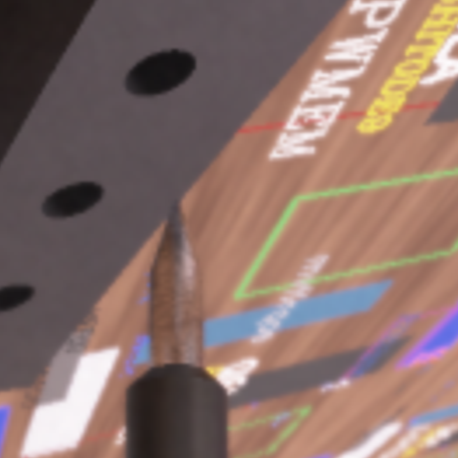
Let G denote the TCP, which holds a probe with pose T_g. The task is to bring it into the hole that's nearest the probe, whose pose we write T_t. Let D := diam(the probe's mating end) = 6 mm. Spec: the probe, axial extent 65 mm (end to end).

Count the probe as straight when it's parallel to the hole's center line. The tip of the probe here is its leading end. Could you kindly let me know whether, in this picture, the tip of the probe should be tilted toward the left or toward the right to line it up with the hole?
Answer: The tip should be tilted toward the left.
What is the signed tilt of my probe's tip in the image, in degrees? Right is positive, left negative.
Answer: 18.9°
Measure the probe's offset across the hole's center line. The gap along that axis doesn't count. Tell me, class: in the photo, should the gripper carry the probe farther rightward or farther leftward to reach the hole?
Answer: It should carry it farther rightward.
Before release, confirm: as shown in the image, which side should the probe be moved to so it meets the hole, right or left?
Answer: Right
